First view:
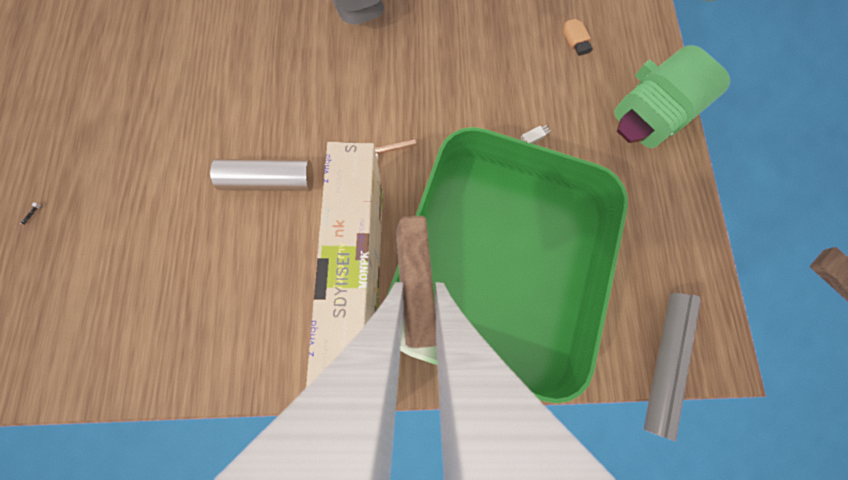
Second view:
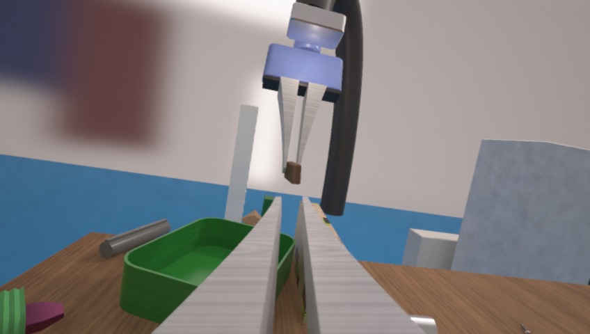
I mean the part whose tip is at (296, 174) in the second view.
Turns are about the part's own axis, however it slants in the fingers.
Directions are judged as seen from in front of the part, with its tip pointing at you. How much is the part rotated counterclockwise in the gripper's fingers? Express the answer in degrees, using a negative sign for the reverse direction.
8
